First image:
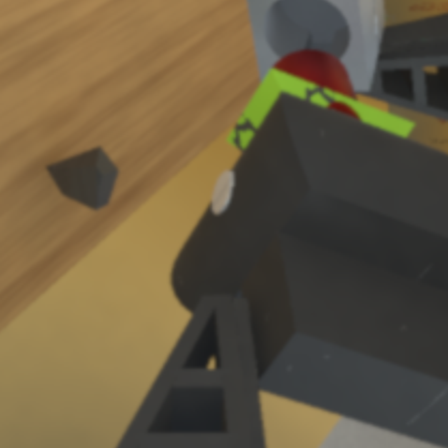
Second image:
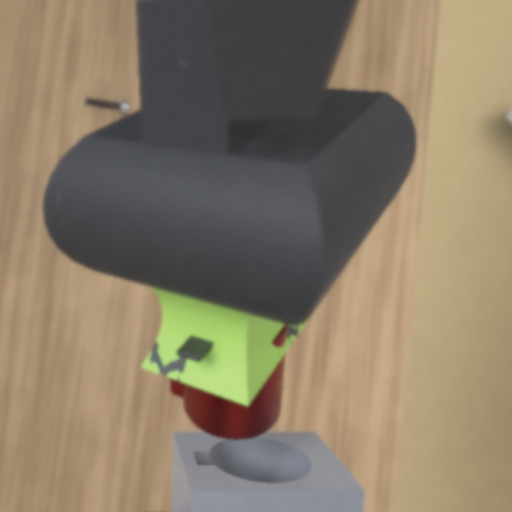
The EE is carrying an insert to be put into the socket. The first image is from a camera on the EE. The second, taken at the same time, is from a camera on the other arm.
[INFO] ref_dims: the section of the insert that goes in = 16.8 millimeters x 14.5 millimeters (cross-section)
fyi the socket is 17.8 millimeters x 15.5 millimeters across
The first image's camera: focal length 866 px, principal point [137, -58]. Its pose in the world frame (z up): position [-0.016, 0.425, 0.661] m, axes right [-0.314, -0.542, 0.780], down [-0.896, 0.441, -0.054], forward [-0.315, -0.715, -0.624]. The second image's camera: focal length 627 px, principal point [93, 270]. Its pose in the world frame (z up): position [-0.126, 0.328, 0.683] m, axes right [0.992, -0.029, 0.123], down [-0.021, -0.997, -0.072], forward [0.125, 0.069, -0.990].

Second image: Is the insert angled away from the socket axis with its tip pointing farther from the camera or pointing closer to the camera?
Farther

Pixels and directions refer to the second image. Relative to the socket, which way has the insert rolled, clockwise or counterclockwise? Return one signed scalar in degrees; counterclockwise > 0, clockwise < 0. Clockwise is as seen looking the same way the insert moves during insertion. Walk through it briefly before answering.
Across its tip, its midline runs from [184, 390] to [282, 426]
Matched to the socket, that would run from [178, 411] to [283, 404]
So it's rolled about 36° clockwise
Answer: -36

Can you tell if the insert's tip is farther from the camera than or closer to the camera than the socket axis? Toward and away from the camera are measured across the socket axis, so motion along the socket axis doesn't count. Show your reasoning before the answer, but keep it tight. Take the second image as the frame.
The second image: tip at [231, 407], socket at [259, 458]
The first image: tip at [306, 82], socket at [305, 31]
Let g be the gap along the axis, d the offset away from the second image's camera, and s the offset to the right in the second image
s ≈ -4.6 mm
In the second image it looks 6.9 mm out along the axis: 0.91 g + 0.42 d + 0.01 s = 6.9
In the first image it looks 2.9 mm across the axis (right is positive): -0.99 d - 0.17 s = 2.9
Solving: g = 8.6 mm, d = -2.1 mm
Answer: Closer
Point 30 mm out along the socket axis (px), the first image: [269, 133]
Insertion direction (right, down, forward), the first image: [0.35, -0.42, 0.84]
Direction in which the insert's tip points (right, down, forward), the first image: [0.01, -0.45, 0.89]
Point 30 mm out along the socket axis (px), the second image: [268, 267]
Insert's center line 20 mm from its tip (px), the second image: [235, 294]
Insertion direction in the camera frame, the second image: [0.00, 0.99, 0.16]
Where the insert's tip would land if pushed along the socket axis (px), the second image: [229, 461]
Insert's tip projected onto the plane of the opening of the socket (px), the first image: [315, 55]

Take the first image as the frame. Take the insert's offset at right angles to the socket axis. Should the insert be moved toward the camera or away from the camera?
toward the camera

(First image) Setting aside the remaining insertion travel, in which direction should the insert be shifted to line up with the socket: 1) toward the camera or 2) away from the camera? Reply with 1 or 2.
1
